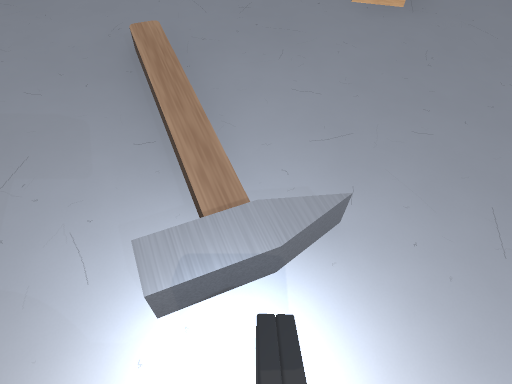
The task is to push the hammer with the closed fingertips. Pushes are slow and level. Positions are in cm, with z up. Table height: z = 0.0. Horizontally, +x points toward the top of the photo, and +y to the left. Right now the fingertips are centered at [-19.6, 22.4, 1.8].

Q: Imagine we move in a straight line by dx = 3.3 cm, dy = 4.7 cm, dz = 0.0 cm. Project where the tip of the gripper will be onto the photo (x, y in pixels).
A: [153, 241]

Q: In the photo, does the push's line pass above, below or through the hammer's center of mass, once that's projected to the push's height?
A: Below it

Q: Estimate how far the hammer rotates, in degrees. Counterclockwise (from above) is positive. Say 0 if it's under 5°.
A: -30

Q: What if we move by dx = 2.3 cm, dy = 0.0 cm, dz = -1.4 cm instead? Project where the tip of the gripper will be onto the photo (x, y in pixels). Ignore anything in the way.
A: [270, 282]

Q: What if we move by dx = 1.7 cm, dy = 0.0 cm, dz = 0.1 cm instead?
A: [273, 281]

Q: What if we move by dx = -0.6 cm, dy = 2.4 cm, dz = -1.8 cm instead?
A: [207, 360]
